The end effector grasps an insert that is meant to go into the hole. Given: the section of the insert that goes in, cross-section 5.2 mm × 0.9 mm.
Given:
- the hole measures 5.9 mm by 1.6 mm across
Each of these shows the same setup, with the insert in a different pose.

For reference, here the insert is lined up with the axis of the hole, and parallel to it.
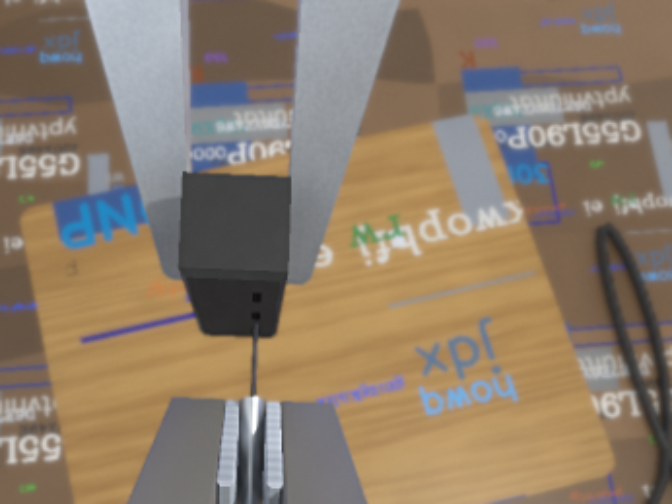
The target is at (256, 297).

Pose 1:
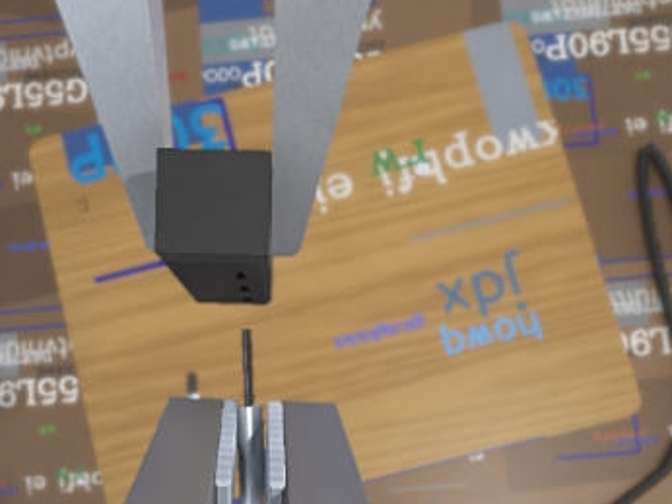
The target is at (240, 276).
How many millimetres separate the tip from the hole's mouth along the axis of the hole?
9 mm

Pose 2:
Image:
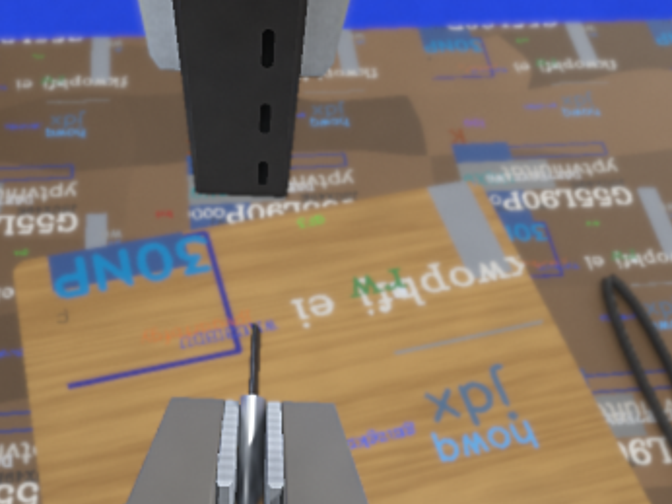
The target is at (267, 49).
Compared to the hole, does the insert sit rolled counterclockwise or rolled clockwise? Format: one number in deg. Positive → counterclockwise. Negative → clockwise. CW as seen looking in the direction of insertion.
+11
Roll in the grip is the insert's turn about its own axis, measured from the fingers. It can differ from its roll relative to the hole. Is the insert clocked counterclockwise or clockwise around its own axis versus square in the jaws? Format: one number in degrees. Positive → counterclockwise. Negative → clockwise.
+11
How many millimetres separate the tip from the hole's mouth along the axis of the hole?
25 mm

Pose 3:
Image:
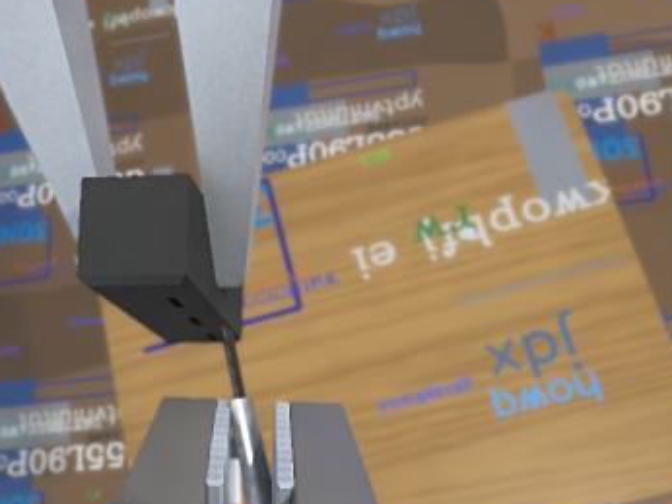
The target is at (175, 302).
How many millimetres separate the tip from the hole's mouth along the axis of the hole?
3 mm

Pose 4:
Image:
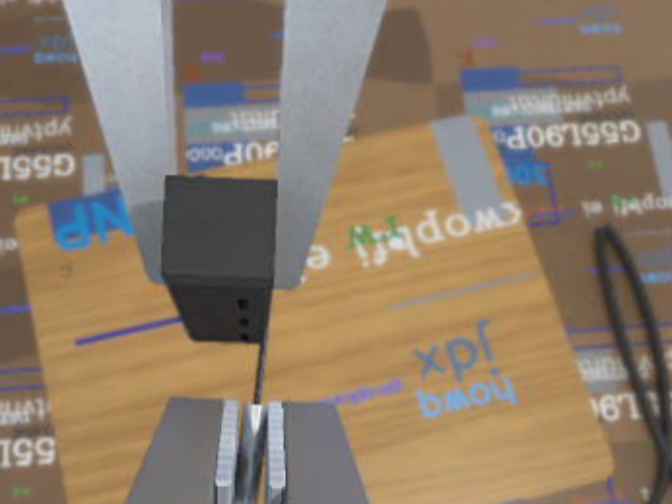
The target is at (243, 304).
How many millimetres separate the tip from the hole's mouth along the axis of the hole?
4 mm

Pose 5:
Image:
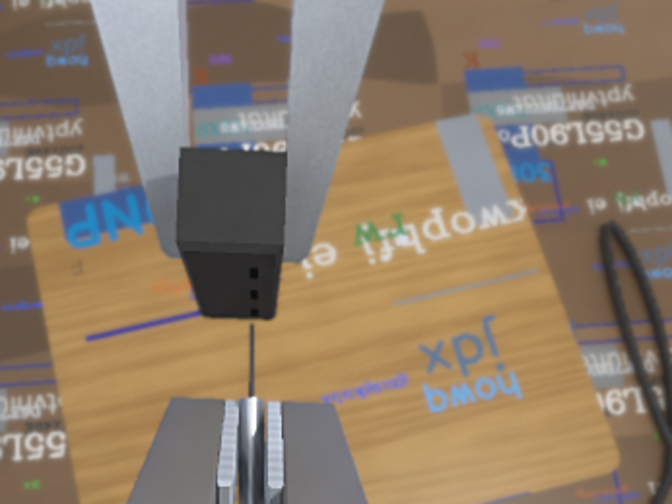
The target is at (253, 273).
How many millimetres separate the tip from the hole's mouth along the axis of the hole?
9 mm
